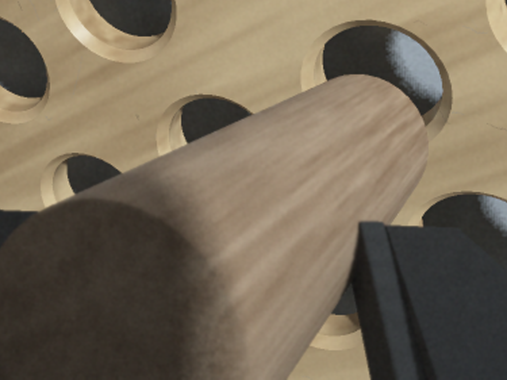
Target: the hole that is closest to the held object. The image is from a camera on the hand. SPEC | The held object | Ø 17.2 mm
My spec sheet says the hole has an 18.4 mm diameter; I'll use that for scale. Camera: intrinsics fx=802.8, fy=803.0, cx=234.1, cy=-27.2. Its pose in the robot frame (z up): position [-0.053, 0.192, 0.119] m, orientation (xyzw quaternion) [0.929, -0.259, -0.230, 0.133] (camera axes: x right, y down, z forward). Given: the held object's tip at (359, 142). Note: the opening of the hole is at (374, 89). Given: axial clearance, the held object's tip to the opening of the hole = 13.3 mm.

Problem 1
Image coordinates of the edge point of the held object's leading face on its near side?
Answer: (388, 82)
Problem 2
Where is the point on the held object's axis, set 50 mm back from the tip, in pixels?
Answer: (192, 282)
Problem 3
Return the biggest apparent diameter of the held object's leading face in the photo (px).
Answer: 141 px
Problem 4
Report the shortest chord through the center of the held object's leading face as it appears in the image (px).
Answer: 129 px
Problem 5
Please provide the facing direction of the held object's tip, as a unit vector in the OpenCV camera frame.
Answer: [0.37, 0.01, 0.93]
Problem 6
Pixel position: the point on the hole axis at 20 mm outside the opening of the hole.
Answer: (338, 171)
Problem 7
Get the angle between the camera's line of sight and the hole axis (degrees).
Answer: 32°
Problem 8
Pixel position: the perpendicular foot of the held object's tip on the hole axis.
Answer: (351, 141)
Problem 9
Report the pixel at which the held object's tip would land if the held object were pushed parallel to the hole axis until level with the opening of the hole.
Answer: (380, 90)
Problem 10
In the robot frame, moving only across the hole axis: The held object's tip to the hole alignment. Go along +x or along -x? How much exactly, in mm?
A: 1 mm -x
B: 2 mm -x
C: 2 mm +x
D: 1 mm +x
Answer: A
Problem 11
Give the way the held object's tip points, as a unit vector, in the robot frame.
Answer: [-0.18, -0.32, -0.93]
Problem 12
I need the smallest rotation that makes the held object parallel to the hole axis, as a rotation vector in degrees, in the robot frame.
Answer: [19, -11, 0]
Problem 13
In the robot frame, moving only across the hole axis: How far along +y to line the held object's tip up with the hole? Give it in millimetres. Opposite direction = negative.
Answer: 1
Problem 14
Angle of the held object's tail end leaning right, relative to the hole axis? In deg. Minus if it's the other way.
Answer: -8
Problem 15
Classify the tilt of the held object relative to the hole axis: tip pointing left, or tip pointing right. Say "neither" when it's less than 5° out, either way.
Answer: right
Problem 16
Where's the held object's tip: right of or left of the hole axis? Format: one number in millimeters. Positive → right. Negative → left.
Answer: 1
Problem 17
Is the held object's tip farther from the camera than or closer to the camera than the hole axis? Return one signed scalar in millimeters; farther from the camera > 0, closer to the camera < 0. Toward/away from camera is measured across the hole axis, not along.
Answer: 0
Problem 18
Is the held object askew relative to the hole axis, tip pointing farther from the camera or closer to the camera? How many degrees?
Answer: farther, 20°
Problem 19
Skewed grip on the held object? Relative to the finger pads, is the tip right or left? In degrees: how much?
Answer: right, 22°
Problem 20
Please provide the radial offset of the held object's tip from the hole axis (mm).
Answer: 1 mm
